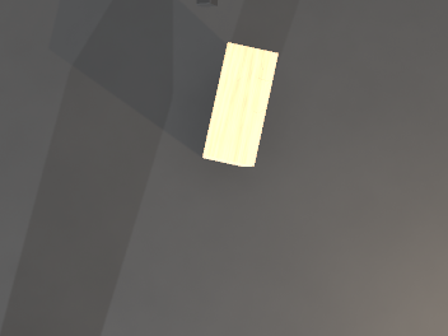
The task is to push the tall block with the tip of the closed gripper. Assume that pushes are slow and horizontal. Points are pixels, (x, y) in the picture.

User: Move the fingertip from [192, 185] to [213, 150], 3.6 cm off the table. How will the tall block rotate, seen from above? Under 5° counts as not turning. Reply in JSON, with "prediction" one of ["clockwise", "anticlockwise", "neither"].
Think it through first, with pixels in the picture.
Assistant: In the picture, it goes mostly up.
The center of mass is at [236, 111].
The push's line passes through the center of mass.
Pushing up, through the center of mass, slides it with almost no turn.
Answer: {"prediction": "neither"}
